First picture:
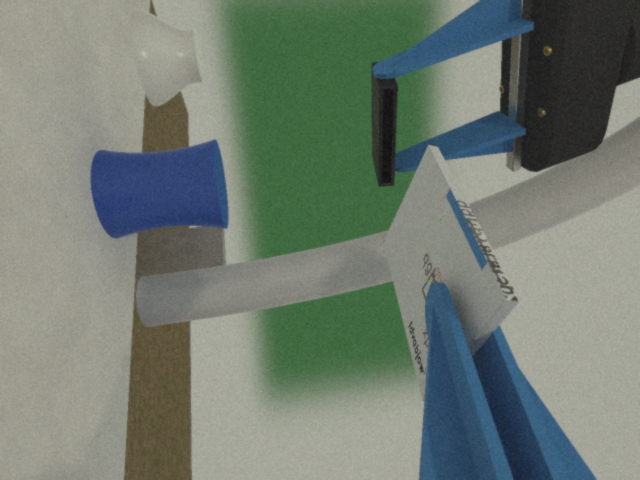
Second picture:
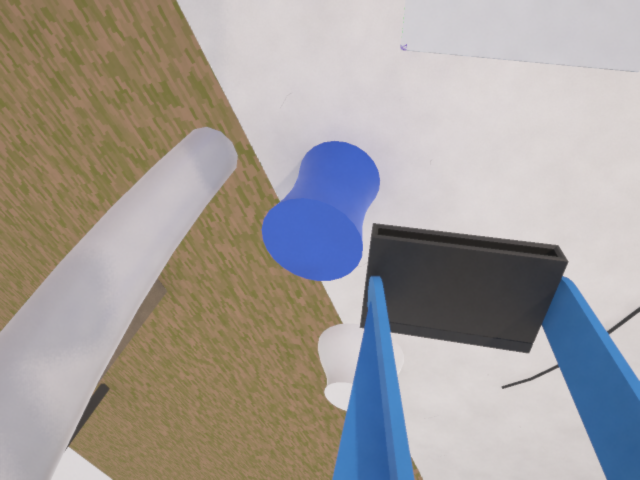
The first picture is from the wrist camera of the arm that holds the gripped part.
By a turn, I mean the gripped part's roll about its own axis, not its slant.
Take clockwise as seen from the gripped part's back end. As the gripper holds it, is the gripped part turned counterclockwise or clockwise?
Clockwise
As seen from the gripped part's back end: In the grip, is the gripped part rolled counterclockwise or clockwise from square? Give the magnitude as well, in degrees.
Clockwise, 12°
